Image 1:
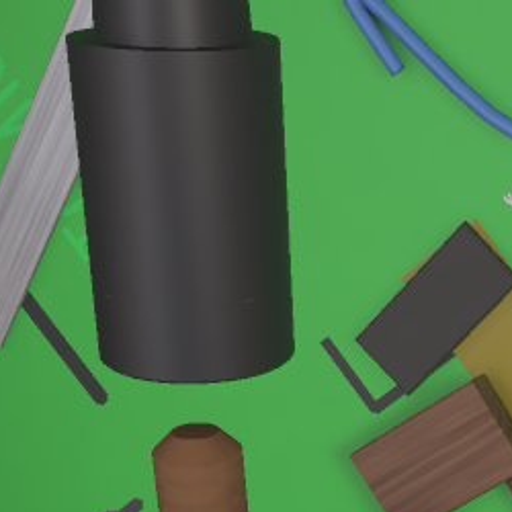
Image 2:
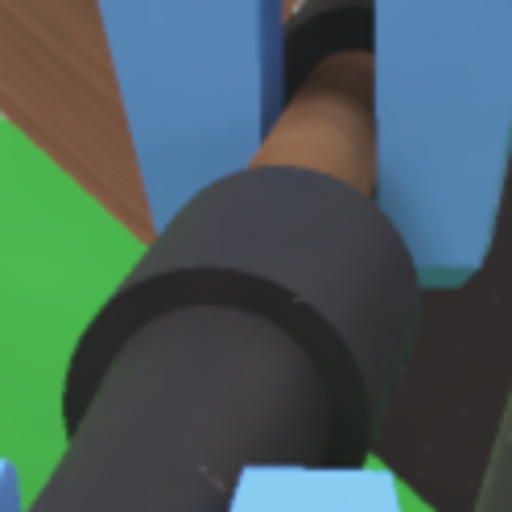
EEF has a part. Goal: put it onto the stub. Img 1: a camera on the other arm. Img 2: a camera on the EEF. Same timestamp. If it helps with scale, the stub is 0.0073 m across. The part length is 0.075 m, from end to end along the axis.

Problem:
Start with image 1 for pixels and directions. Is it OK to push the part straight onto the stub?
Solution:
No. Move the part 0.9 mm left and 4.1 mm to the near side. Then guide it straight on.
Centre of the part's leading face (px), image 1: (198, 354)
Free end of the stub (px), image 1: (195, 430)
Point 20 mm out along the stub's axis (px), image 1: (168, 181)
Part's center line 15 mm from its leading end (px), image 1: (184, 168)
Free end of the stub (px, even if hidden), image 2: (295, 207)
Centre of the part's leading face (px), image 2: (287, 297)
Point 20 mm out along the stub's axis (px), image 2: (250, 286)
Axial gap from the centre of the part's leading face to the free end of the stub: 5.1 mm
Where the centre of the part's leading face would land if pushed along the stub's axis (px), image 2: (297, 276)
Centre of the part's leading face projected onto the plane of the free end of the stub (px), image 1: (204, 413)
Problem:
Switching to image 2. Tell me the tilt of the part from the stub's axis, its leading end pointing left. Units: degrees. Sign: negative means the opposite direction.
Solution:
-1
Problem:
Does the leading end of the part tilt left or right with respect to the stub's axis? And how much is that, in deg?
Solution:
1° right
